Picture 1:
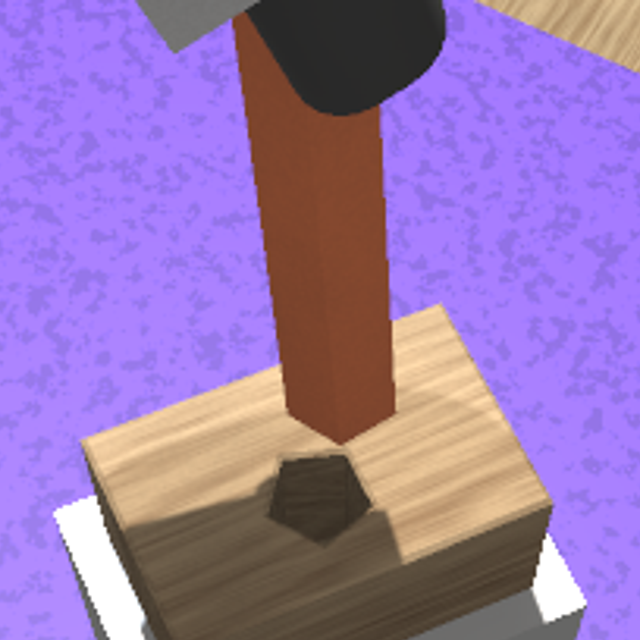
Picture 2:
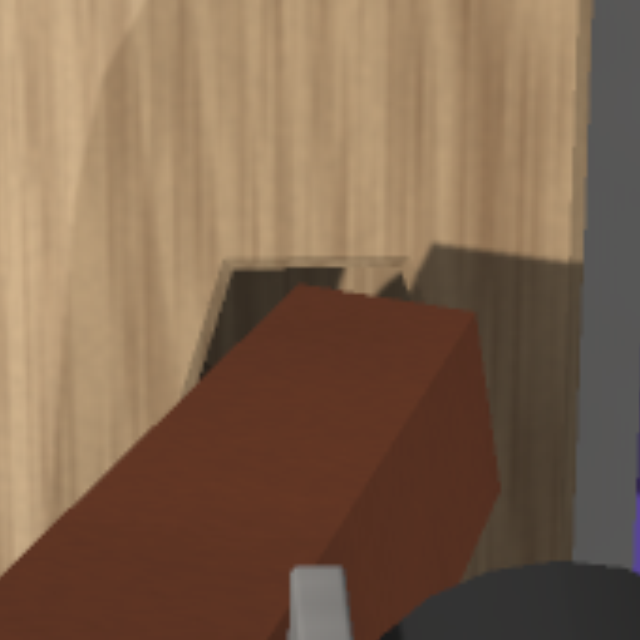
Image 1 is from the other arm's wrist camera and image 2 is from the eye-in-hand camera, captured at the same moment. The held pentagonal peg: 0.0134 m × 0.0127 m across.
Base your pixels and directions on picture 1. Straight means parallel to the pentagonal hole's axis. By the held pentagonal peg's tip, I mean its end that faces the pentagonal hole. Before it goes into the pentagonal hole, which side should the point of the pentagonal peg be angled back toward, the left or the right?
It should be angled back toward the left.

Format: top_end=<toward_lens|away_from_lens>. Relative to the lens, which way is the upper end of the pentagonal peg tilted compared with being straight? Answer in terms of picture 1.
top_end=away_from_lens

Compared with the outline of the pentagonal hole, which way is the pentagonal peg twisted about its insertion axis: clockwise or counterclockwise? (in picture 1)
It's twisted clockwise.

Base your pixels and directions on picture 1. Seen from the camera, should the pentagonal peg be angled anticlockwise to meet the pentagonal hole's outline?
Yes

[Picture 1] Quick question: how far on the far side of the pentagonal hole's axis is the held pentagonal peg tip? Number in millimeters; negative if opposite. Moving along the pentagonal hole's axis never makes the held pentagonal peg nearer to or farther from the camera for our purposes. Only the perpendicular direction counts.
-1.1
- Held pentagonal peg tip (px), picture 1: (342, 400)
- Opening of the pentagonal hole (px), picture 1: (318, 493)
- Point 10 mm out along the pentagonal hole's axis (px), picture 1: (317, 456)
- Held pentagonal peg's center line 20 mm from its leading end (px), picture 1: (331, 285)
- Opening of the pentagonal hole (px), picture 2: (315, 385)
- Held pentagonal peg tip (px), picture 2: (367, 420)
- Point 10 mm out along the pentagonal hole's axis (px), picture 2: (316, 418)
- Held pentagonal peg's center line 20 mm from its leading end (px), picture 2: (307, 507)
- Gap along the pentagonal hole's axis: 25.3 mm
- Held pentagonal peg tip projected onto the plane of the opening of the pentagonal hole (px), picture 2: (358, 337)
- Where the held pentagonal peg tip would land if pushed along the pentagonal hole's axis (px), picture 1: (342, 500)
